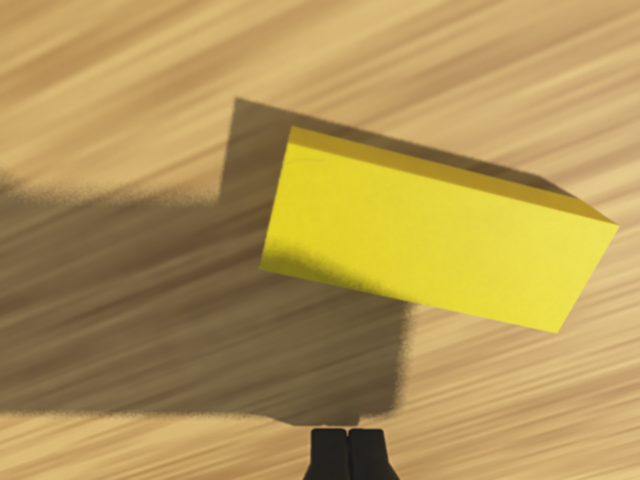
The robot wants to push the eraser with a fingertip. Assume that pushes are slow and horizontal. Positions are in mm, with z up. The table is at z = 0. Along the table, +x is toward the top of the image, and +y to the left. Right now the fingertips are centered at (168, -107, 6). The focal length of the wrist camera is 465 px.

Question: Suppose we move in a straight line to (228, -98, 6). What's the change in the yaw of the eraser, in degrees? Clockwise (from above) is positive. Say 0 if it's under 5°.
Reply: 28
